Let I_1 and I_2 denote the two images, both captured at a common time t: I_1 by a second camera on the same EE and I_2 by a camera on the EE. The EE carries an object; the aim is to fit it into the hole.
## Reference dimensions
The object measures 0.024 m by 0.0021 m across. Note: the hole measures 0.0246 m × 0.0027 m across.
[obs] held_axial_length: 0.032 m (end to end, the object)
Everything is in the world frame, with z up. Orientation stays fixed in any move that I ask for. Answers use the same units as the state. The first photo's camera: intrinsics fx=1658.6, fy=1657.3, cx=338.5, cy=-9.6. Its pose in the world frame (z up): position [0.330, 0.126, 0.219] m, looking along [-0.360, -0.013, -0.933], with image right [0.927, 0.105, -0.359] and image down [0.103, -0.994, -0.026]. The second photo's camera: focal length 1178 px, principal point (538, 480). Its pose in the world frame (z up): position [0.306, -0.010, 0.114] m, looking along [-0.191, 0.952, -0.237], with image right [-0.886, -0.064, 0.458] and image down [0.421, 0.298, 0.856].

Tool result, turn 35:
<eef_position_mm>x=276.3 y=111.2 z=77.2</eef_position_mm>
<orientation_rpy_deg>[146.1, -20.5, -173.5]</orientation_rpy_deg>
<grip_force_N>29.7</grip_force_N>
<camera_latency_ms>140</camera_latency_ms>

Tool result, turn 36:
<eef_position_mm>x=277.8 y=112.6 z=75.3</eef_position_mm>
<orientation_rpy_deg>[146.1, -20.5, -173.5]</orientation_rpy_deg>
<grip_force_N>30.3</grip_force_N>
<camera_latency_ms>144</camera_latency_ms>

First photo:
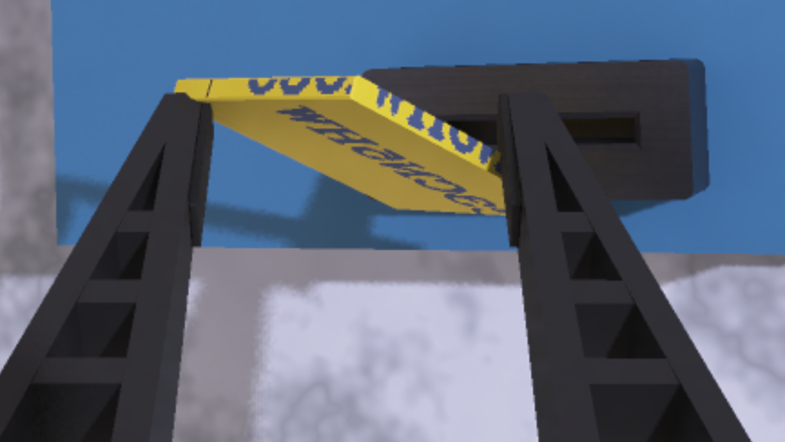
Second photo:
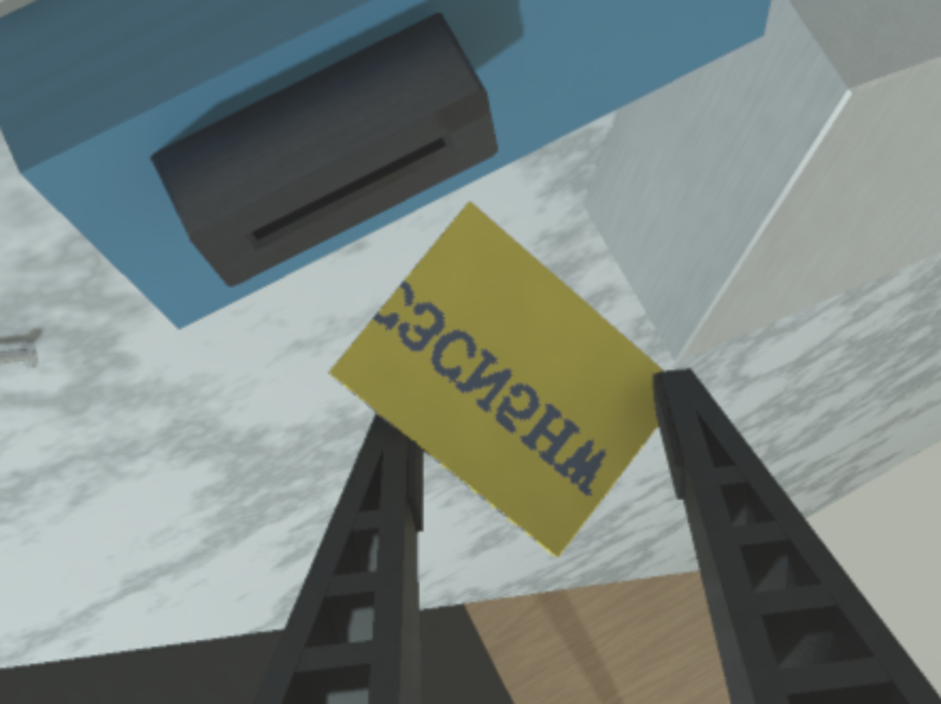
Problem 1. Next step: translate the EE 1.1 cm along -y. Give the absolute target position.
x=277.8 y=101.6 z=75.3
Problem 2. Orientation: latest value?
[146.1, -20.5, -173.5]
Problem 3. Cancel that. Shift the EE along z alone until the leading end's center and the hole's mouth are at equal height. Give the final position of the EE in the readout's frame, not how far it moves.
x=277.8 y=112.6 z=59.3
